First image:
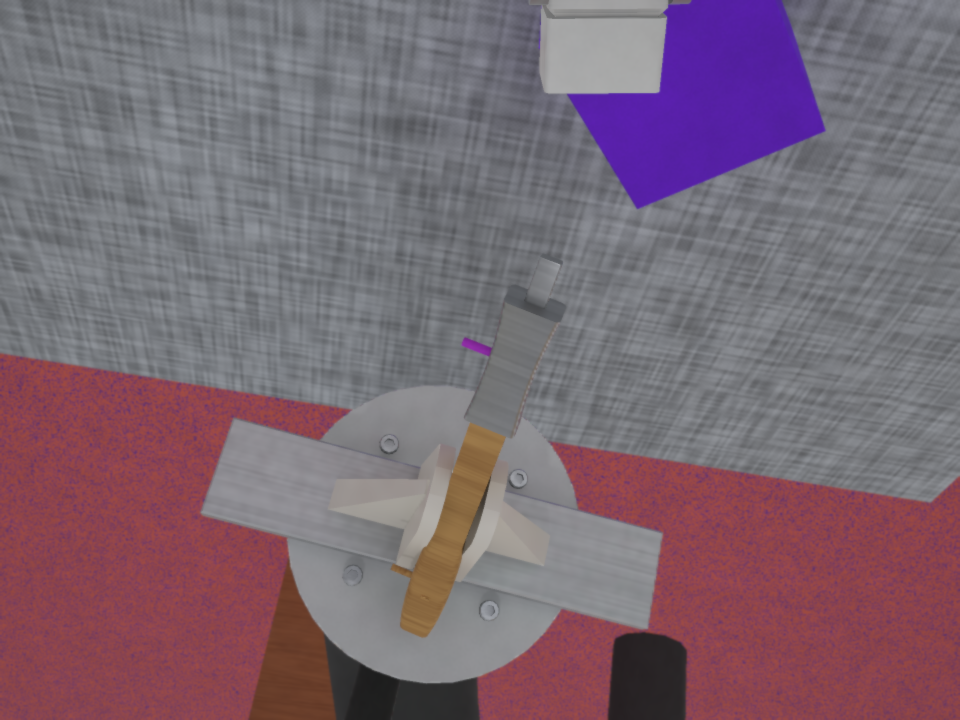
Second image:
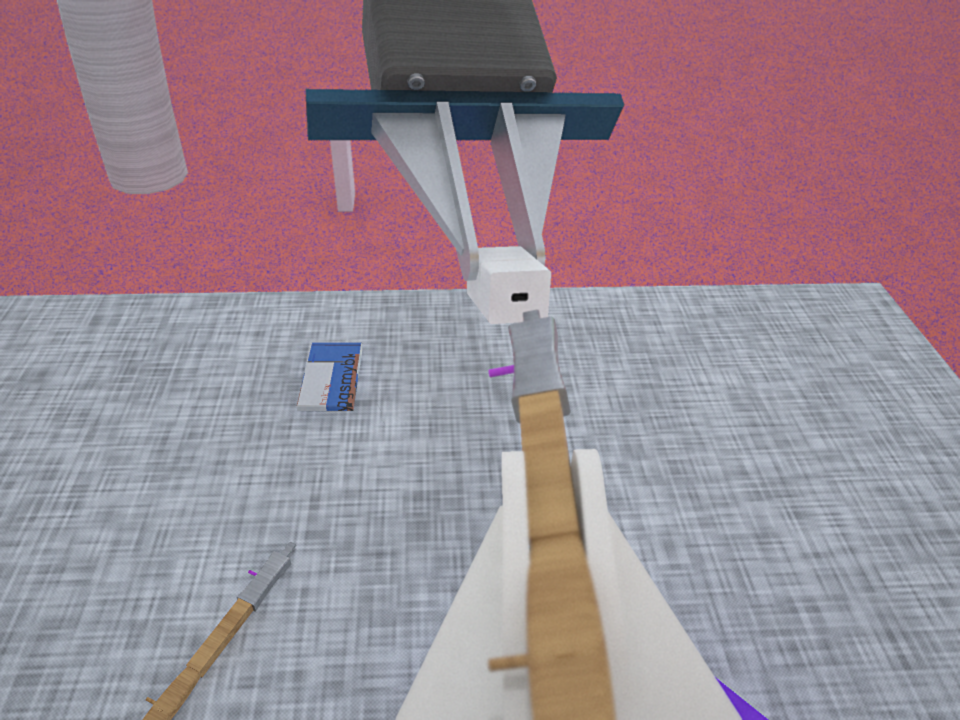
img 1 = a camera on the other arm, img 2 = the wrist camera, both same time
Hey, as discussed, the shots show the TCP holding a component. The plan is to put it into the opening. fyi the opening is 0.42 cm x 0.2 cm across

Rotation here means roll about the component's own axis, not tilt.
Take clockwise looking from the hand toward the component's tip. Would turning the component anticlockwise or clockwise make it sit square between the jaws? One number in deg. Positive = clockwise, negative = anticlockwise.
+10
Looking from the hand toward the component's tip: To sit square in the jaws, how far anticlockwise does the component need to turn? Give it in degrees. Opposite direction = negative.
-10
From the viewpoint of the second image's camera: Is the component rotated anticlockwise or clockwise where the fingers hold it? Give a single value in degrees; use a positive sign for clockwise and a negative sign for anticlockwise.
-10
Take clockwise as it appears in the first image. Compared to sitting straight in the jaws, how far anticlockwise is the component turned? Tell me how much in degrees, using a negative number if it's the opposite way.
-10
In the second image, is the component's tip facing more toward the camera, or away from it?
away
